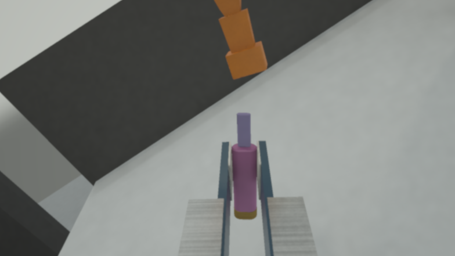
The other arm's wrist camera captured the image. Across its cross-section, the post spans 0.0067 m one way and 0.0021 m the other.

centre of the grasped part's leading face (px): (250, 71)
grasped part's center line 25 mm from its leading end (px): (231, 9)
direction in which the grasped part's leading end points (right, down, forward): [0.31, 0.83, 0.46]
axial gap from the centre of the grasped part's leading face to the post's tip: 20.1 mm
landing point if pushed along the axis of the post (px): (250, 115)
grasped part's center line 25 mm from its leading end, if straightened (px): (250, 6)
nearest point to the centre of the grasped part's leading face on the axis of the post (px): (242, 70)
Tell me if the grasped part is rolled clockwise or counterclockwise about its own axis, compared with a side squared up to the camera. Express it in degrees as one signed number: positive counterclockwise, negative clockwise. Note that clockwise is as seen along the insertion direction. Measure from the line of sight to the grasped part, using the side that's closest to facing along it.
-9
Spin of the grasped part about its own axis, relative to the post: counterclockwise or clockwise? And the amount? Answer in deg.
clockwise, 2°
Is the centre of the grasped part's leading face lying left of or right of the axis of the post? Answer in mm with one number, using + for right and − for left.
3.3
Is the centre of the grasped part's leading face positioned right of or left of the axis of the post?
right
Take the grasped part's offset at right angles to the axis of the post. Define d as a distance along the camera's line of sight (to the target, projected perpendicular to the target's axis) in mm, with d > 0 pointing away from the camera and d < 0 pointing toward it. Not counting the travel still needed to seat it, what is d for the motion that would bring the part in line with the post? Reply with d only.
3.0
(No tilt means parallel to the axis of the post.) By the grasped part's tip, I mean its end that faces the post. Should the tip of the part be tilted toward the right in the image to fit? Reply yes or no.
no
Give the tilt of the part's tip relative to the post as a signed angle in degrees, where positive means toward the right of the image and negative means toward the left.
+17°
